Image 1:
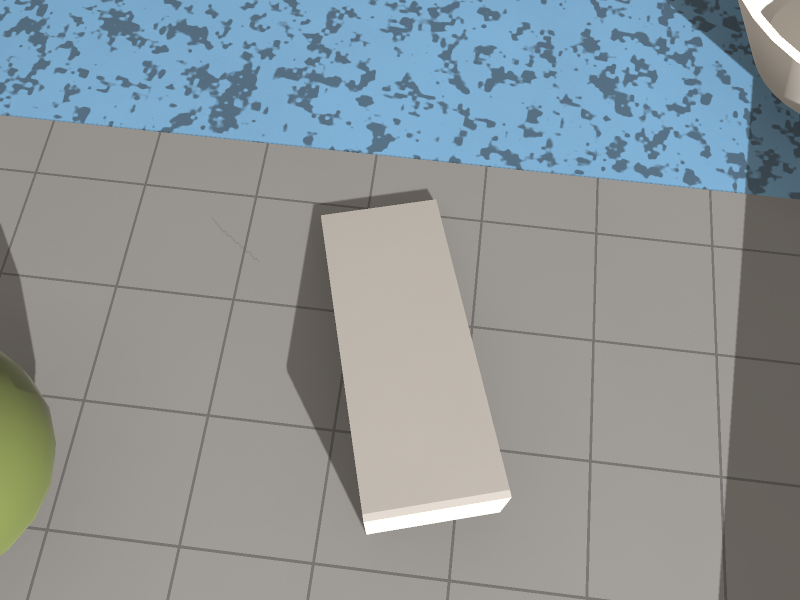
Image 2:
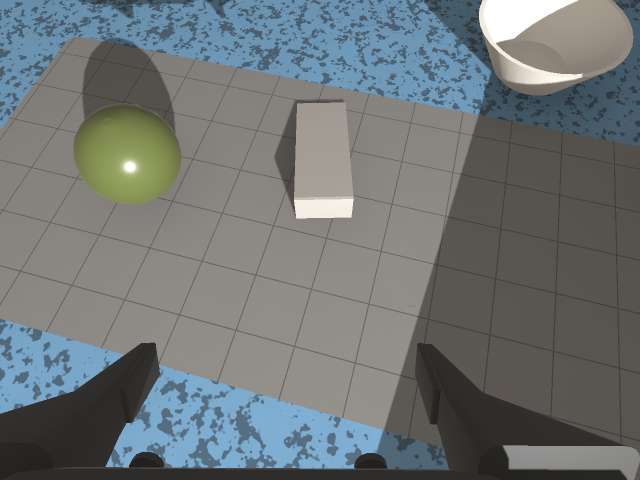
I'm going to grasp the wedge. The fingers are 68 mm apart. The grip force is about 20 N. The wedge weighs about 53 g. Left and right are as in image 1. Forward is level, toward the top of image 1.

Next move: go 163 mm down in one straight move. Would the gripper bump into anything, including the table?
Yes.
